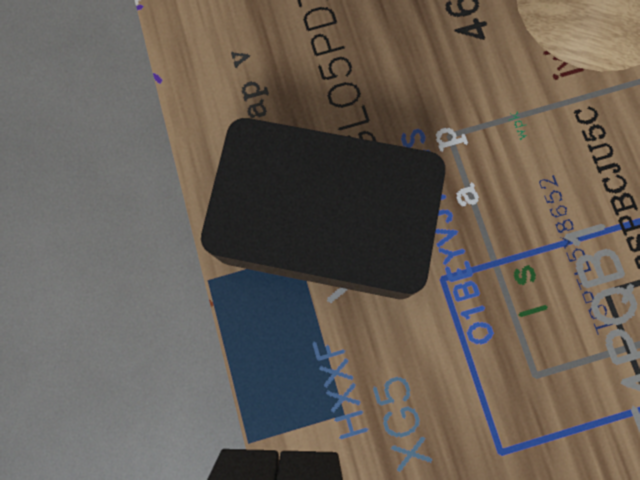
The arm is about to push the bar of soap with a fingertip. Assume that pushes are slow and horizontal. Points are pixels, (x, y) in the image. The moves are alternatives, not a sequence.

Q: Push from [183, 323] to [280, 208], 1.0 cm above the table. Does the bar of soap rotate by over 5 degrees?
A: Yes.

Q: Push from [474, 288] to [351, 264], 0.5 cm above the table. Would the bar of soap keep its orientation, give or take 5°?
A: No

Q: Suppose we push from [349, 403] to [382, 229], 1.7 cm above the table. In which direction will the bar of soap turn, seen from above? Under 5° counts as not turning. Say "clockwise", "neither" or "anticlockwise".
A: anticlockwise

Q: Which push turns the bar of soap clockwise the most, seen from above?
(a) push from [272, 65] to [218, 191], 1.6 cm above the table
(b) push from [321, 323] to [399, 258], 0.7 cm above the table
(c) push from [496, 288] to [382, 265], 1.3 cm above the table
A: (c)
